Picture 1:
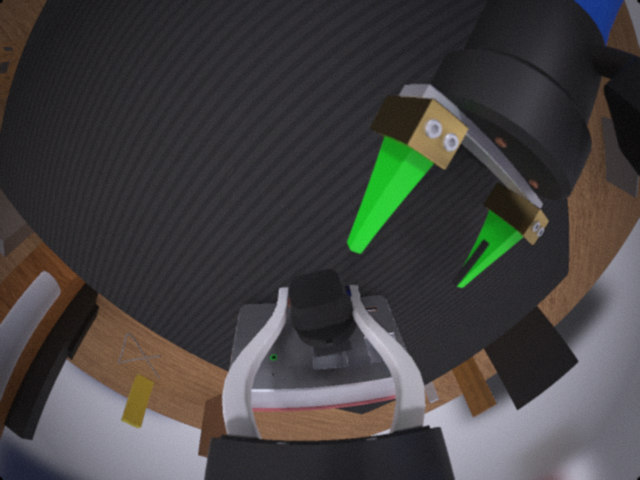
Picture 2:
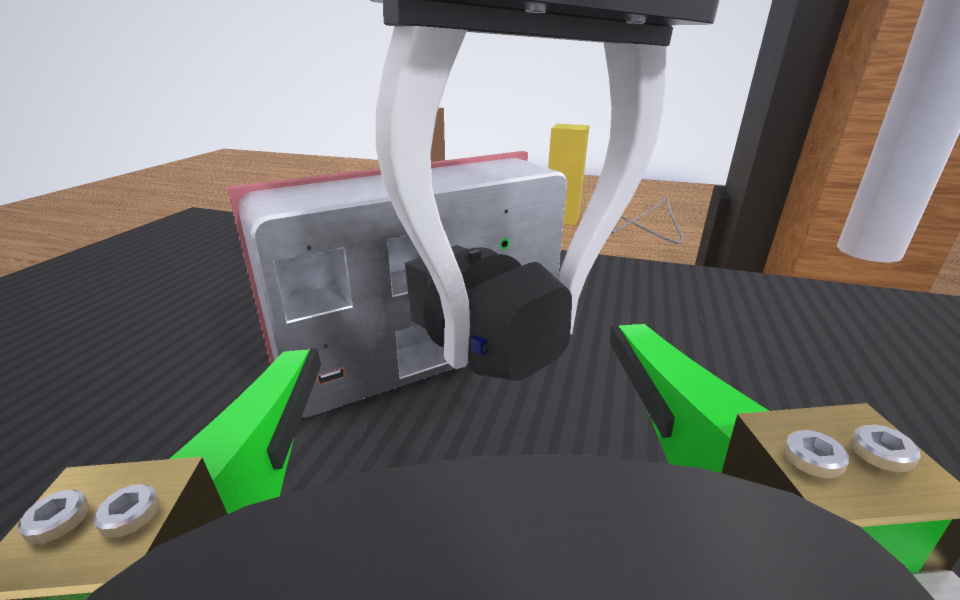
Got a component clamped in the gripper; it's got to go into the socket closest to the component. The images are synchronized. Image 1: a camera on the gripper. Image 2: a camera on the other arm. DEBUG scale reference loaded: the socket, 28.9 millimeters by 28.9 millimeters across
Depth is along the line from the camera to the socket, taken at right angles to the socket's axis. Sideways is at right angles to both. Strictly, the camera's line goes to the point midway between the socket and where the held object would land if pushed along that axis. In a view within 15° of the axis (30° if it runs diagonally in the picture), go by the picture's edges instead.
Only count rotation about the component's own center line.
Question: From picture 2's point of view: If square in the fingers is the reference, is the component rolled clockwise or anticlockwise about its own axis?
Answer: Anticlockwise
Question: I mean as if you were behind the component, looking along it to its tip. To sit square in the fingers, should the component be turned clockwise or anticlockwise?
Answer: Clockwise
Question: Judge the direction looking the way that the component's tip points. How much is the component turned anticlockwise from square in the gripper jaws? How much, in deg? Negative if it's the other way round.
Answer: 5
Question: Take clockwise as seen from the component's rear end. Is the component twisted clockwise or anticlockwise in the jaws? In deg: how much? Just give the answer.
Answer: Anticlockwise, 5 deg
